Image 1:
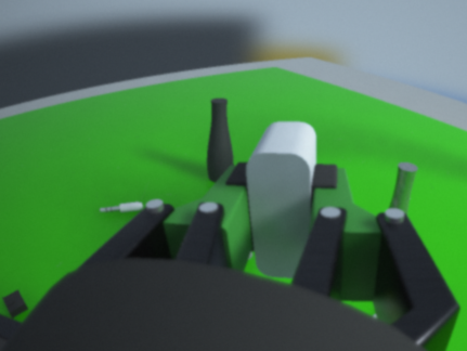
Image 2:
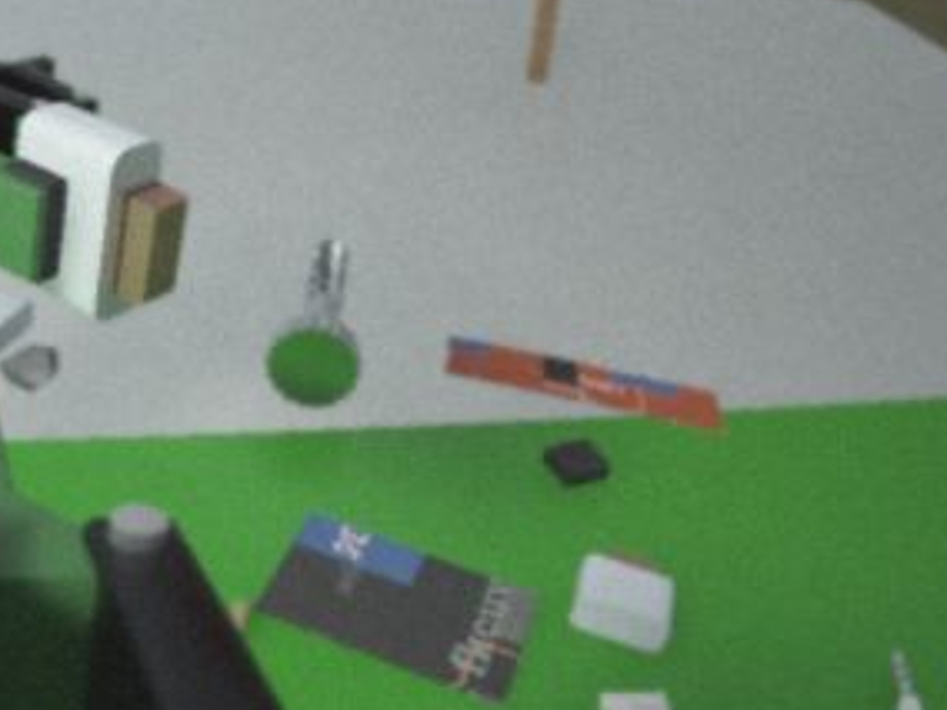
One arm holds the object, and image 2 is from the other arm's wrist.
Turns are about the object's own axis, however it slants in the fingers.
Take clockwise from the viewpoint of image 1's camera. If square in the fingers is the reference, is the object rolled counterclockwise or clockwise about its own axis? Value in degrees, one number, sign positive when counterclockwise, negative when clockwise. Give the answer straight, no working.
0
